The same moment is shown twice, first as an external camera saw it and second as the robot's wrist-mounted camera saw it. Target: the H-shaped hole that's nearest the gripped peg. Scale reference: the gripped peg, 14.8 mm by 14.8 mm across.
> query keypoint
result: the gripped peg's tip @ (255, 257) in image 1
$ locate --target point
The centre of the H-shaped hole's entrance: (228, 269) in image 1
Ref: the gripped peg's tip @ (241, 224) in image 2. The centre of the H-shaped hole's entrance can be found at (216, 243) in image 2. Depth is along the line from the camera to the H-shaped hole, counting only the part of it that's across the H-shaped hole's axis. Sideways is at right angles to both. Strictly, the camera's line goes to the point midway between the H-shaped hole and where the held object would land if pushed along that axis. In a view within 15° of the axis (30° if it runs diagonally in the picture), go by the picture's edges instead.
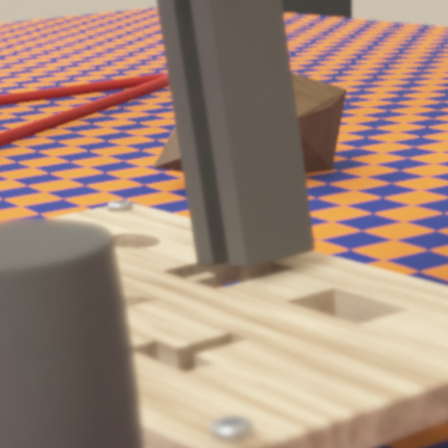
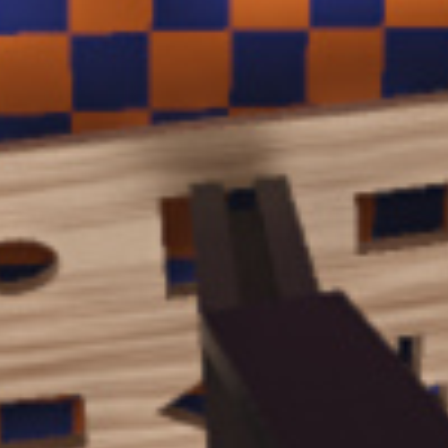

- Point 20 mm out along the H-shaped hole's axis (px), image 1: (221, 156)
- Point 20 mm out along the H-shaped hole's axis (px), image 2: (241, 293)
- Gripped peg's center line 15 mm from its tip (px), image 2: (247, 261)
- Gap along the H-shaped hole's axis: 2.1 mm
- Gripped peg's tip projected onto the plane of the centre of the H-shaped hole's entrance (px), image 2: (238, 219)
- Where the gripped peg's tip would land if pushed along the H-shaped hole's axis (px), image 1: (256, 269)
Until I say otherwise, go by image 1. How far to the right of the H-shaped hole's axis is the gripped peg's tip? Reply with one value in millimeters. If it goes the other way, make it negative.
4.9
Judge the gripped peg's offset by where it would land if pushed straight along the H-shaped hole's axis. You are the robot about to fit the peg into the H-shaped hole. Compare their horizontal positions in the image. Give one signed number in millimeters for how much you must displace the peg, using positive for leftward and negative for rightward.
+4.9 mm
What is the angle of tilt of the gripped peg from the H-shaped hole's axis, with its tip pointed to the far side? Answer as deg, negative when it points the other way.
-6
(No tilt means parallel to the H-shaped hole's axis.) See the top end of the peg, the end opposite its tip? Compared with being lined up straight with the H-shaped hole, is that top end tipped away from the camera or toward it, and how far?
Away from the camera, 6 degrees.
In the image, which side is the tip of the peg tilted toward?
Right
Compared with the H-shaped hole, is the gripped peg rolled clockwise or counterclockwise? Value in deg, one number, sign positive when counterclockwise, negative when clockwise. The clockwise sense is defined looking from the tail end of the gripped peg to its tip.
1
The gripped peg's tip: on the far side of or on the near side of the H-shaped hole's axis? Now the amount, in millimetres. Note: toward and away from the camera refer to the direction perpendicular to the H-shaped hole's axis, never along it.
1.0 mm to the near side
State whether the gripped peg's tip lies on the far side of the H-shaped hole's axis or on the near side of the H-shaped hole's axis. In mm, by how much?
1.0 mm to the near side
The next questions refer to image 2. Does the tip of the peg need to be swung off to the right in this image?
No.
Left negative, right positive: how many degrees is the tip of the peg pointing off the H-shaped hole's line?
7°
